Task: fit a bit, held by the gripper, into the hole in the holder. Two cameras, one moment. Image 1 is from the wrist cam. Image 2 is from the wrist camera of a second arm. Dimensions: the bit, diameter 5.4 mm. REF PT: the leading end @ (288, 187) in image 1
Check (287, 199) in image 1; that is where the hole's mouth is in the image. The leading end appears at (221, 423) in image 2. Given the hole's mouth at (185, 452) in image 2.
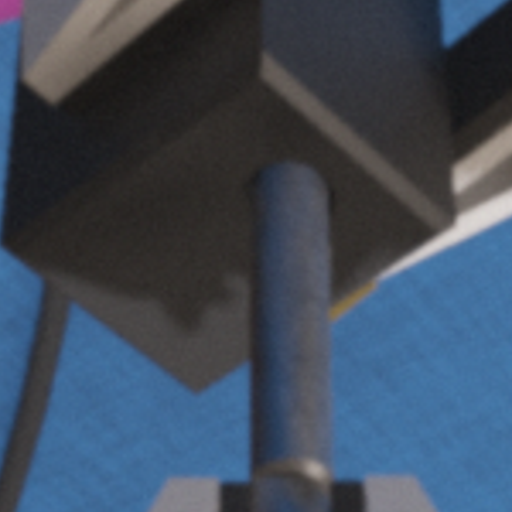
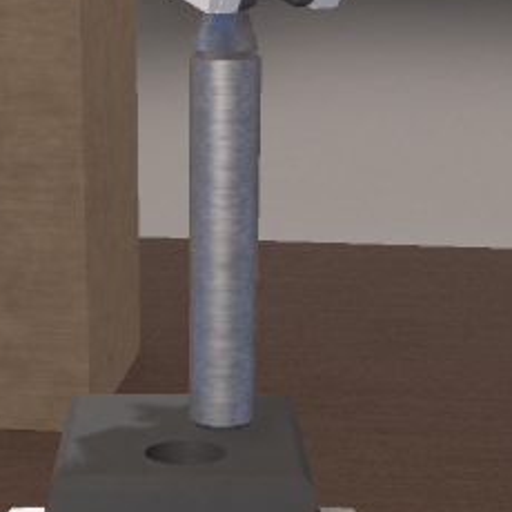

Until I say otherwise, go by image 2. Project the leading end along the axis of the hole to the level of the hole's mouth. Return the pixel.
(221, 462)
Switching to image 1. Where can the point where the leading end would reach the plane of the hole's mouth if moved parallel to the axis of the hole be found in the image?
(288, 156)
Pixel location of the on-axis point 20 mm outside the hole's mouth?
(288, 398)
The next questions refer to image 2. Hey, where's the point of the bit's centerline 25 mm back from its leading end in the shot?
(225, 104)
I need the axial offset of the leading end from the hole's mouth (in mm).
3.4 mm
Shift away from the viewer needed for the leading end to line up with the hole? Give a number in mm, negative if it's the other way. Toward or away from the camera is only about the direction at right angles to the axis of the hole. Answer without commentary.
2.7
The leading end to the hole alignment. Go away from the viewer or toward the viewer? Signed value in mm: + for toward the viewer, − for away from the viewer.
-2.7
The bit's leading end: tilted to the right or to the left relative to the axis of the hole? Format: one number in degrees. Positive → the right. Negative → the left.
0.0
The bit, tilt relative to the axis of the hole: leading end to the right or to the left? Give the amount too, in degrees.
0.0°
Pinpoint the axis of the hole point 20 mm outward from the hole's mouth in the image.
(185, 210)
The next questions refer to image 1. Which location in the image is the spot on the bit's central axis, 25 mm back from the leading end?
(290, 448)
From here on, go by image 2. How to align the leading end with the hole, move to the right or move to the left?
left
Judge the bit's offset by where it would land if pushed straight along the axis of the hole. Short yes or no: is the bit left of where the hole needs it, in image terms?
No
